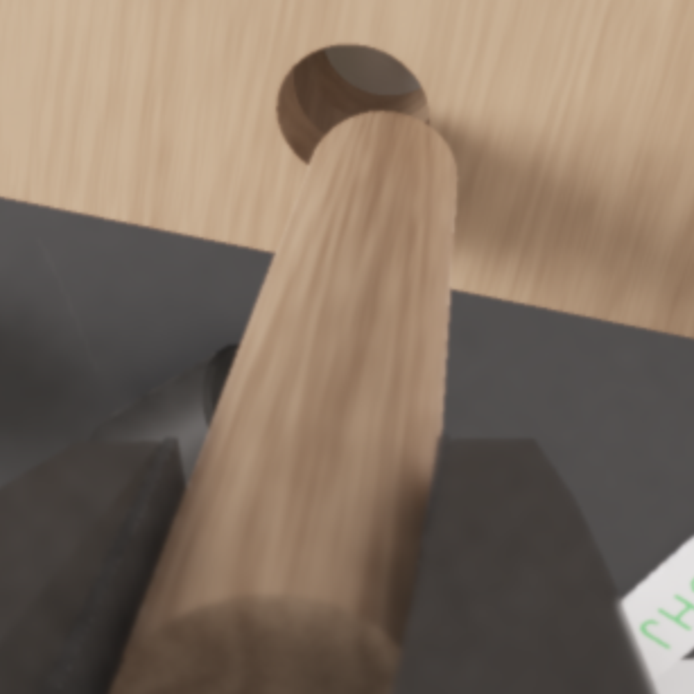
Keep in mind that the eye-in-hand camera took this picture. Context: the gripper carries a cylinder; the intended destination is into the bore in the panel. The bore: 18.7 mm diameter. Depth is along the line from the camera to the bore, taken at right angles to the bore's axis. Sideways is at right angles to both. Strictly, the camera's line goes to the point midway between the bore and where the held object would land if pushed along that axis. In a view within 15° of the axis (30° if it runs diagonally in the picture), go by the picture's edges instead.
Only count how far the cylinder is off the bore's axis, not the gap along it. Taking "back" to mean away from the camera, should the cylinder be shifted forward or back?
forward
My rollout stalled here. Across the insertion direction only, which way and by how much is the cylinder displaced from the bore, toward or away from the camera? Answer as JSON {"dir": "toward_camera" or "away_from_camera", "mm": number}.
{"dir": "away_from_camera", "mm": 5.6}
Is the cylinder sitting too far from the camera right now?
Yes
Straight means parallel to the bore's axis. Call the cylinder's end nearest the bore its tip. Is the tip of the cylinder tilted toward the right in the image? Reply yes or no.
no
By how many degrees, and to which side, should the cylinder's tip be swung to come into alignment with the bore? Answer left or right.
3 degrees, right
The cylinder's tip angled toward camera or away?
away
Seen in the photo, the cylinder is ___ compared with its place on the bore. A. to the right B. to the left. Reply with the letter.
A
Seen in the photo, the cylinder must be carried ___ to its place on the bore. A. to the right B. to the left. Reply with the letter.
B
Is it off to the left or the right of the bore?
right
